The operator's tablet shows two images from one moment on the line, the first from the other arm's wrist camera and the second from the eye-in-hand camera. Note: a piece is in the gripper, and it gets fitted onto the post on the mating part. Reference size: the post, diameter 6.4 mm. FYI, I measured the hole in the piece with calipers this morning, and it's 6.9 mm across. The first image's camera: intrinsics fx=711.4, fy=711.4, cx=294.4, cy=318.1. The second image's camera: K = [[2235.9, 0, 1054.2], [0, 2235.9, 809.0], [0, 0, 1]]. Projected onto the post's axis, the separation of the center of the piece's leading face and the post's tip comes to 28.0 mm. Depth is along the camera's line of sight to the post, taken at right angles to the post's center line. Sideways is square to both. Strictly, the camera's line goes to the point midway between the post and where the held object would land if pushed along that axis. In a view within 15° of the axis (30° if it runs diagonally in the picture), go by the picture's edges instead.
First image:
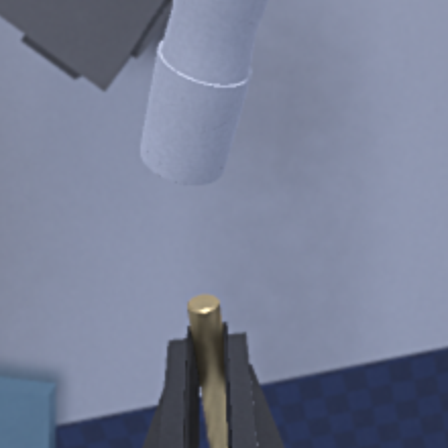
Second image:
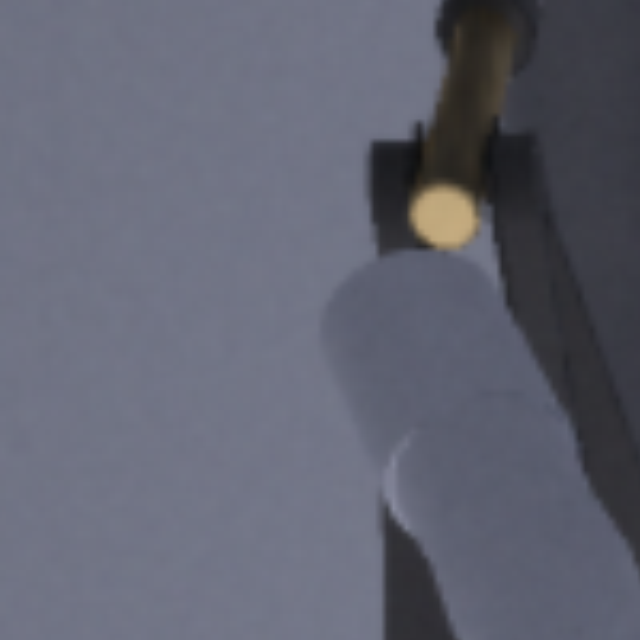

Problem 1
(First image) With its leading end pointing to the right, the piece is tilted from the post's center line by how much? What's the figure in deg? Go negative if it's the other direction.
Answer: -18
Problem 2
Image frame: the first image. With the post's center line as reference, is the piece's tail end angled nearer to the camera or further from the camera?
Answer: nearer
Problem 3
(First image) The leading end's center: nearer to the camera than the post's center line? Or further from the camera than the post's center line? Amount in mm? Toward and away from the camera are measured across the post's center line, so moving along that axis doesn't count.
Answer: further, 1.9 mm
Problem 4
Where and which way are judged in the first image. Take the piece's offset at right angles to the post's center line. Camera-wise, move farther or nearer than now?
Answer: Nearer
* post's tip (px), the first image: (203, 301)
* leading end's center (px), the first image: (182, 159)
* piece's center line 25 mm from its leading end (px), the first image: (214, 23)
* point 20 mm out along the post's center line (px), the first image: (188, 206)
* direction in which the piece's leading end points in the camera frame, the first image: [-0.30, 0.66, 0.69]
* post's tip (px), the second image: (444, 218)
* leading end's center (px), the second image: (411, 326)
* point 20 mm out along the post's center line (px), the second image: (424, 307)
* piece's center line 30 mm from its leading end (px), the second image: (531, 567)
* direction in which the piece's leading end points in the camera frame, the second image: [-0.45, -0.70, 0.55]
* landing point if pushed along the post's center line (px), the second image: (441, 198)
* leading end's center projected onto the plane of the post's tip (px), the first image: (203, 296)
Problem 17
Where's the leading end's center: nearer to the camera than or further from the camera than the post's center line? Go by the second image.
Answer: nearer
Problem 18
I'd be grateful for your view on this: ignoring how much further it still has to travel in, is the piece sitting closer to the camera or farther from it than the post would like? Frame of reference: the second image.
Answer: closer
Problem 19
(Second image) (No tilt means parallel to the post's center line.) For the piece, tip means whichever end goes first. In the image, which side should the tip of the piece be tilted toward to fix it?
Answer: Right
